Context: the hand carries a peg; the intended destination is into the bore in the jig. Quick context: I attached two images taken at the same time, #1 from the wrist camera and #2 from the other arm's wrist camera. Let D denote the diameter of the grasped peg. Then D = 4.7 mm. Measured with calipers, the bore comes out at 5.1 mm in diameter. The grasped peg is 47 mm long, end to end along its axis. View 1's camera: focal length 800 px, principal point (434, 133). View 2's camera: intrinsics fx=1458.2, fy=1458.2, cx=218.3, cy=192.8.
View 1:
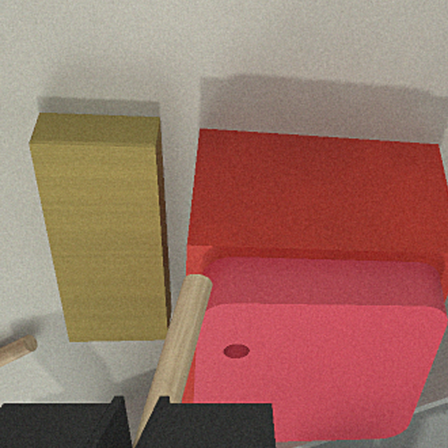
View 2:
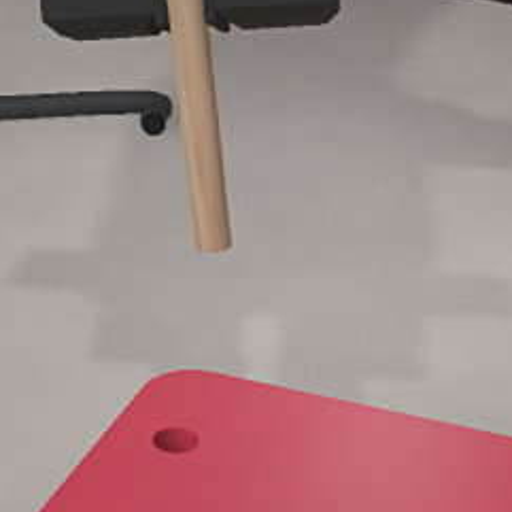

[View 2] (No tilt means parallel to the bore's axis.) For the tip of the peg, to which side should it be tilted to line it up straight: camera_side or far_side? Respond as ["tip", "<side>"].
["tip", "far_side"]

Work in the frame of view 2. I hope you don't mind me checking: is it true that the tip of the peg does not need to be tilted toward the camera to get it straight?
Yes

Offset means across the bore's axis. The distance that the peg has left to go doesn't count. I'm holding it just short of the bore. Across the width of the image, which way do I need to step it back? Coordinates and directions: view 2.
To the left.

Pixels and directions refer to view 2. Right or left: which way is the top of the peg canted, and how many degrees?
Left, 8 degrees

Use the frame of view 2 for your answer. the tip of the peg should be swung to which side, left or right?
left

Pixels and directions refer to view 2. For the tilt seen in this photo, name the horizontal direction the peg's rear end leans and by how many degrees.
Left, 8°

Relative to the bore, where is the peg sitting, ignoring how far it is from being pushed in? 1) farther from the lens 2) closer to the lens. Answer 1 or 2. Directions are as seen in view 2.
1

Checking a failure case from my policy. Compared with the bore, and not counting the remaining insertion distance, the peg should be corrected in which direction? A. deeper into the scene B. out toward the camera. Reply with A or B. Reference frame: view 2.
B

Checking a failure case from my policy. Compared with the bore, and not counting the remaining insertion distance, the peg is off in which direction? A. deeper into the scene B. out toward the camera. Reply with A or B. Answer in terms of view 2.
A
